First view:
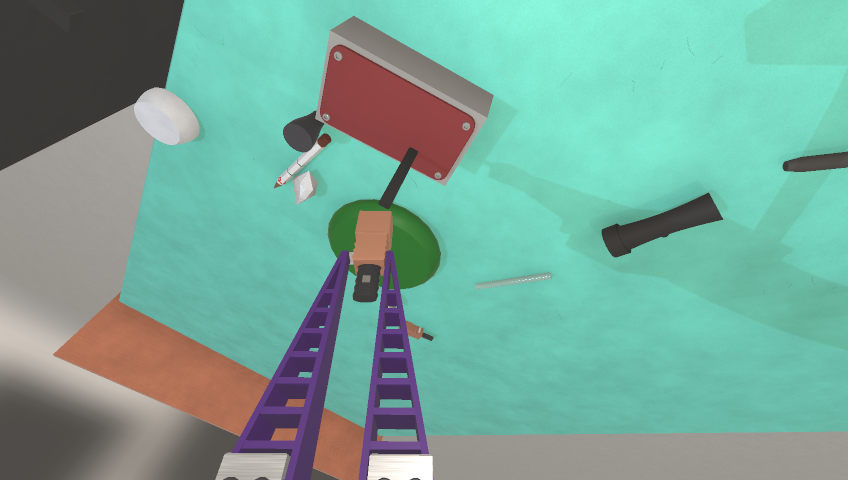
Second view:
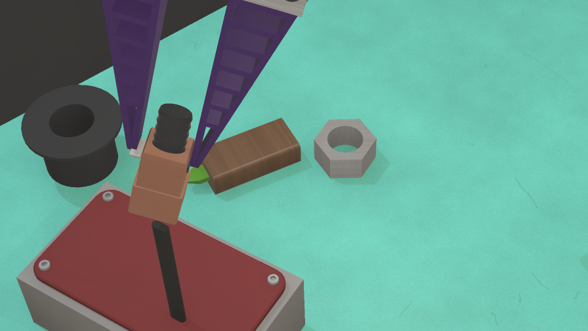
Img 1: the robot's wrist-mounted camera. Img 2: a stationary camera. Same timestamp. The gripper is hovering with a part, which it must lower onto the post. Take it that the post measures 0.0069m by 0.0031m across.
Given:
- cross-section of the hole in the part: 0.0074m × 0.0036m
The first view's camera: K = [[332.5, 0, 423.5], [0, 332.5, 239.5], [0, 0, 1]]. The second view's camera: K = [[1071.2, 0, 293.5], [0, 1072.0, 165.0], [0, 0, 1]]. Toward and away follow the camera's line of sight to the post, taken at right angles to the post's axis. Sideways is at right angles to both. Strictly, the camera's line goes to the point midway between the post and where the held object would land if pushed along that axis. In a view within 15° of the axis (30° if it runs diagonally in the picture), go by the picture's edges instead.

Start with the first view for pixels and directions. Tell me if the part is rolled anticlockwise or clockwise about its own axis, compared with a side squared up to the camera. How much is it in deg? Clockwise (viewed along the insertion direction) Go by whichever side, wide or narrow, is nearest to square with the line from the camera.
Anticlockwise, 11°
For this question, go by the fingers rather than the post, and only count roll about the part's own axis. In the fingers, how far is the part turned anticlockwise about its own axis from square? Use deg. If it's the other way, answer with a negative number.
0
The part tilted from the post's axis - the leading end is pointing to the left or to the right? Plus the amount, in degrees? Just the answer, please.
Left, 13°
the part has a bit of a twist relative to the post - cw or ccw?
ccw
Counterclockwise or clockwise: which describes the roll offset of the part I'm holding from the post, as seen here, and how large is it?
Counterclockwise, 22°.
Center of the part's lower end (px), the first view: [376, 219]
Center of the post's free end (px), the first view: [384, 205]
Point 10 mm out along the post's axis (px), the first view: [377, 217]
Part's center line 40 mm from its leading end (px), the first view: [367, 281]
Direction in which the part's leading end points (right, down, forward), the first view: [0.00, -0.72, 0.69]
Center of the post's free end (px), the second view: [160, 226]
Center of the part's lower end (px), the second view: [156, 204]
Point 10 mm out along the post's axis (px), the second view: [156, 208]
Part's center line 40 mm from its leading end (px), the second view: [172, 130]
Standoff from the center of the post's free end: 12.1 mm
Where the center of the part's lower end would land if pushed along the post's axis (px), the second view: [160, 226]
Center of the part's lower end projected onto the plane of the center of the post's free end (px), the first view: [384, 205]
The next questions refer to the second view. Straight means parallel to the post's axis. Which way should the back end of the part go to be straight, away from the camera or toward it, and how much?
Away from the camera, 6 degrees.
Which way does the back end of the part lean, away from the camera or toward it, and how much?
Toward the camera, 6 degrees.
